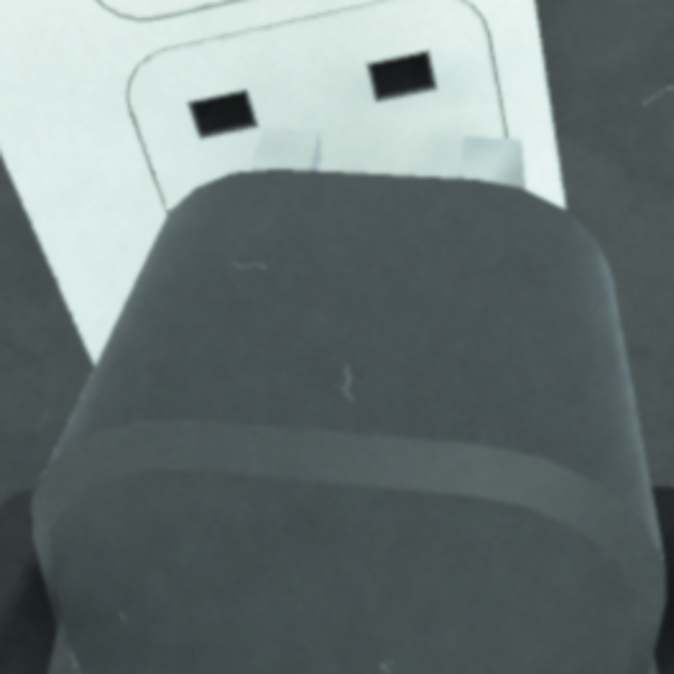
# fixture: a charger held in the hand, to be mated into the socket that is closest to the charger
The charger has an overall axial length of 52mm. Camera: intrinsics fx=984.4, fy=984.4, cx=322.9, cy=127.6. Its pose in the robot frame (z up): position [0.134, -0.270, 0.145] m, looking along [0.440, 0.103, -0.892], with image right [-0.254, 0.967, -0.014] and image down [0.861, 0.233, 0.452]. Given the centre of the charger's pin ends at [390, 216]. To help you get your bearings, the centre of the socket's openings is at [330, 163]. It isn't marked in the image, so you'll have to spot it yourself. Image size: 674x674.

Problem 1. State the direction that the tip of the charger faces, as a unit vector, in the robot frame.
[-0.09, 0.10, -0.99]
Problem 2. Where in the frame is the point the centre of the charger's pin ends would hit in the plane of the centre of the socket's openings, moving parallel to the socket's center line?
[387, 177]
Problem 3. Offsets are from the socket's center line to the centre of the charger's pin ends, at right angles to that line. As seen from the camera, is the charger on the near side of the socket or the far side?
far
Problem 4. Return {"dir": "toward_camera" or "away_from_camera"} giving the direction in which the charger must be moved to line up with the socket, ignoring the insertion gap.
{"dir": "toward_camera"}
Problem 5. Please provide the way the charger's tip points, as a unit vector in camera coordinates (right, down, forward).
[0.13, -0.50, 0.86]
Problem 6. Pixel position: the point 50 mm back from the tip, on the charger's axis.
[337, 612]
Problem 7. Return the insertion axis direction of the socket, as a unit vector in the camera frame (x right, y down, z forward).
[0.01, -0.45, 0.89]
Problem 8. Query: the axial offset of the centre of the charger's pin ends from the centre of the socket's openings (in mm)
9.1 mm
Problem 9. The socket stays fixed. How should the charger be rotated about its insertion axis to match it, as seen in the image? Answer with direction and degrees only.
counterclockwise 12 degrees
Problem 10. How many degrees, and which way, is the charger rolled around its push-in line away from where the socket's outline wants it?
12° clockwise.
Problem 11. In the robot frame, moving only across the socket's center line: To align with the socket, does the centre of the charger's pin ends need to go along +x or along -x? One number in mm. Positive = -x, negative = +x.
0.0
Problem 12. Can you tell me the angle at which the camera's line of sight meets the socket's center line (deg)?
29°
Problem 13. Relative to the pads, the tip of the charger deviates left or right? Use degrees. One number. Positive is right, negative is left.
7
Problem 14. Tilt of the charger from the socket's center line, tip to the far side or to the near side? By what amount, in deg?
near side, 3°
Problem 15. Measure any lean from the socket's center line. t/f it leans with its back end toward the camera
false
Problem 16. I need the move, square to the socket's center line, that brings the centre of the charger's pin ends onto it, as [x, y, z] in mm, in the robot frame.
[0.0, -7.3, 0.0]
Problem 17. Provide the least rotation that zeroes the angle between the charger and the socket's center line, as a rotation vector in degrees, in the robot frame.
[-6, -5, 0]
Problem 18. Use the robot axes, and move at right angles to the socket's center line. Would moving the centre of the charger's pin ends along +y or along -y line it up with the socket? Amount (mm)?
-y, 7.3 mm
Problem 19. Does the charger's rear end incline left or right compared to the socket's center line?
left
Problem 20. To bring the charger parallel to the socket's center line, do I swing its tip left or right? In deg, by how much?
left, 7°
